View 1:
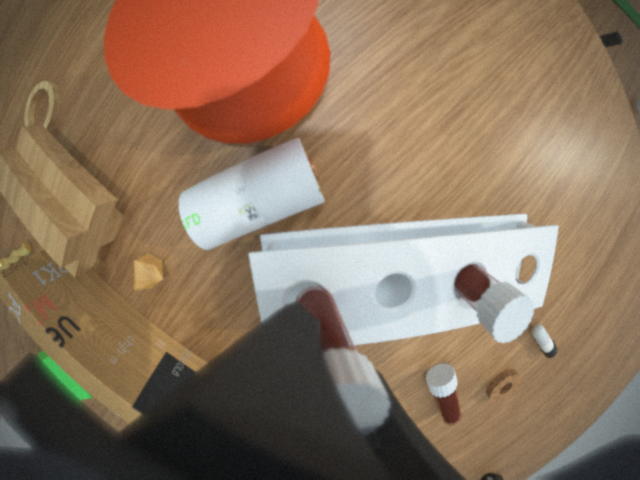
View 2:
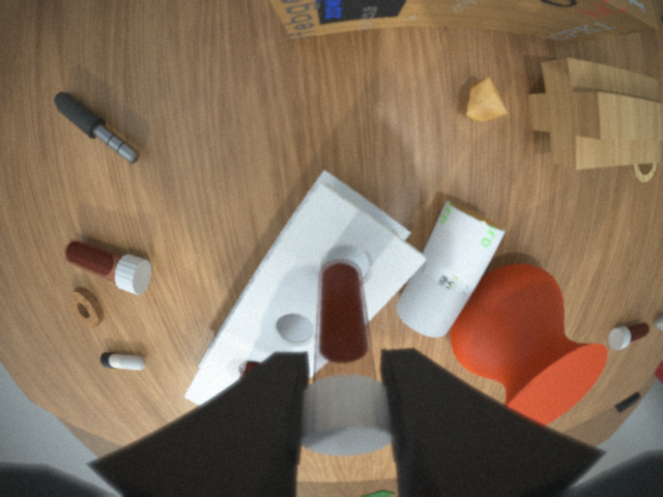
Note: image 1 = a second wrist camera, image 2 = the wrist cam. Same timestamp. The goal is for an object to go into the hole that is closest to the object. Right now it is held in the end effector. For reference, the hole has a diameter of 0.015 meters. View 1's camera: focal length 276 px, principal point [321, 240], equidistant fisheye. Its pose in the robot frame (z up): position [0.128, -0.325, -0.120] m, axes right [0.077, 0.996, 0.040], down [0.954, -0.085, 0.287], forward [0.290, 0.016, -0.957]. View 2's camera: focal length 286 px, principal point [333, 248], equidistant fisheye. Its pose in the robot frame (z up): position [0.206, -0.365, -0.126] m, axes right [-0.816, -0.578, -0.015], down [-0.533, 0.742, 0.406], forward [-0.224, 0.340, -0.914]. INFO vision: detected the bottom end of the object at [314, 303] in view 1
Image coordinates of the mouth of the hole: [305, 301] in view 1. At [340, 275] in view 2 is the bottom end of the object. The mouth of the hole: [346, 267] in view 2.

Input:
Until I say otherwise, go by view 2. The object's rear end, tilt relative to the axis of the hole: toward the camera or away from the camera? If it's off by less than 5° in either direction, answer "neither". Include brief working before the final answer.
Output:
Leading end at [340, 275]
50 mm back along its center line: [345, 418]
If it were straight, that would be at [341, 403]
The difference has a component of 17.7 px away from the camera
At about 2.65 px/mm, that's 17.7 / 2.65 = 6.7 mm
Its rear end leans asin(6.7 / 50) = 8° that way, so its leading end points toward the camera
So: away
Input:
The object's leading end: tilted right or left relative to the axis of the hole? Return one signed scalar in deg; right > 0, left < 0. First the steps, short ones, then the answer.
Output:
Leading end at [340, 275]
50 mm back along its center line: [345, 418]
If it were straight, that would be at [341, 403]
The difference has a component of 3.4 px right
At about 5.08 px/mm, that's 3.4 / 5.08 = 0.7 mm
Its rear end leans asin(0.7 / 50) = 1° that way, so its leading end points left
So: -1
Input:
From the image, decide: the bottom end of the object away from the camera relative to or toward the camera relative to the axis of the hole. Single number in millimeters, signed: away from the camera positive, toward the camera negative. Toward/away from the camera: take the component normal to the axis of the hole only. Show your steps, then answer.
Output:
View 2: leading end at [340, 275], hole at [346, 267]
View 1: leading end at [314, 303], hole at [305, 301]
Let g be the gap along the axis, d the offset away from view 2's camera, and s the offset to the right in view 2
s ≈ -2.2 mm
In view 2 it looks 2.4 mm out along the axis: 0.47 g + 0.88 d + 0.02 s = 2.4
In view 1 it looks 0.5 mm out along the axis: 0.49 g - 0.62 d - 0.62 s = 0.5
Solving: g = 1.0 mm, d = 2.2 mm
So: 2.2
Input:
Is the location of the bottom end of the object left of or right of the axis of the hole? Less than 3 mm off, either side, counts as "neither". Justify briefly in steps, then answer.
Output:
Leading end at [340, 275], hole at [346, 267]
Gap along the axis ≈ 1.0 mm
Pushed straight in, it lands at [340, 273]
Its miss has a component of 6.7 px left
Scale that way ≈ 3.01 px/mm
Offset = 6.7 / 3.01 = 2.2 mm
So: neither
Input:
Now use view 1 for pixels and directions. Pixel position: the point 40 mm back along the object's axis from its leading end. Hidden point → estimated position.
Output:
[332, 369]
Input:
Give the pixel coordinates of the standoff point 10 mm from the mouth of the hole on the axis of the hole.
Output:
[305, 315]
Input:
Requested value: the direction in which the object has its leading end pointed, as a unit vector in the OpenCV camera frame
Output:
[-0.13, -0.19, 0.97]
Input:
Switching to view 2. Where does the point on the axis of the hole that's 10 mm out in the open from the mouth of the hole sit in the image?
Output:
[347, 283]
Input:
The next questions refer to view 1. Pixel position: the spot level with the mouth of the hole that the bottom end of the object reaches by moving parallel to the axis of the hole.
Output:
[314, 301]
